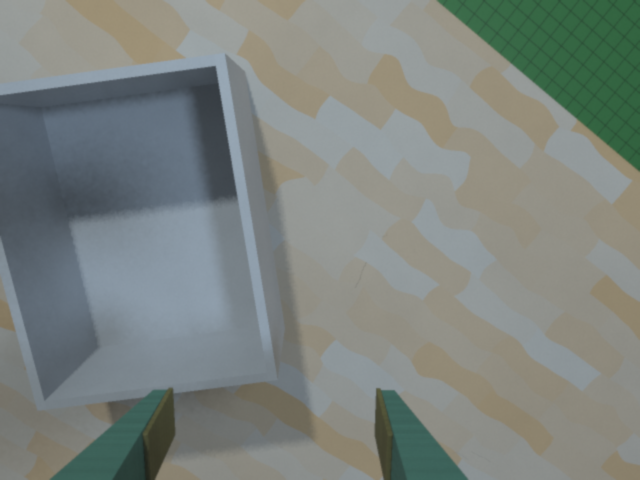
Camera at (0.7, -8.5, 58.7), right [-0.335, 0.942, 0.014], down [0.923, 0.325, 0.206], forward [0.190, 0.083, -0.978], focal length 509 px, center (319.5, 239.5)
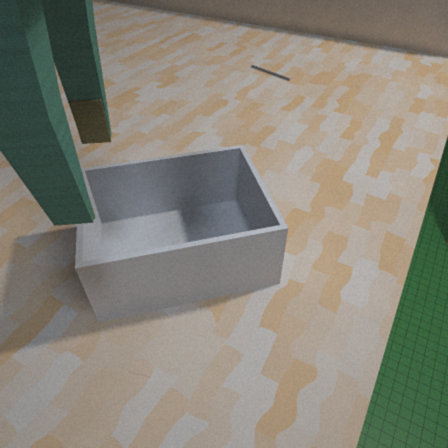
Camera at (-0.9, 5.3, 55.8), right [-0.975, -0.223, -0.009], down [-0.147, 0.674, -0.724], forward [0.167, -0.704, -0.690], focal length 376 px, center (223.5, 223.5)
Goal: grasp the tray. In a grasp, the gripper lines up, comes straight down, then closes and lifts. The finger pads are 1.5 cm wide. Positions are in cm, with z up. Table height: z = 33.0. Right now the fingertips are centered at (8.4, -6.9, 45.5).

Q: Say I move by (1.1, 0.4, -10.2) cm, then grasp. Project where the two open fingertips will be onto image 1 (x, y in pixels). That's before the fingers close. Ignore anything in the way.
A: (231, 319) and (348, 320)

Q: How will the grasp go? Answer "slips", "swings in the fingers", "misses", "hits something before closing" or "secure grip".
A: secure grip
